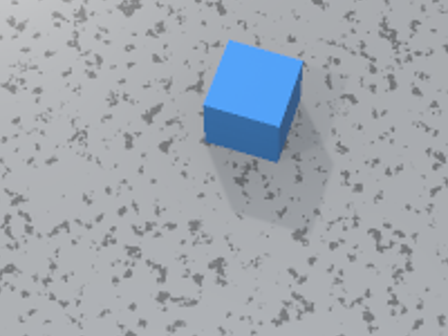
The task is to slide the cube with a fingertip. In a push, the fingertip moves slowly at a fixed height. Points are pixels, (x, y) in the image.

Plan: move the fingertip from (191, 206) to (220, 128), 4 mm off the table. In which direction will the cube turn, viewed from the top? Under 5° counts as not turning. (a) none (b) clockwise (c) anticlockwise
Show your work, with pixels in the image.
In the image, it goes mostly up.
The center of mass is at (253, 101). Projected to the push's height, it's at (253, 113).
The push's line passes left of the center of mass.
Pushing up, left of the center of mass, turns it clockwise.
Answer: b
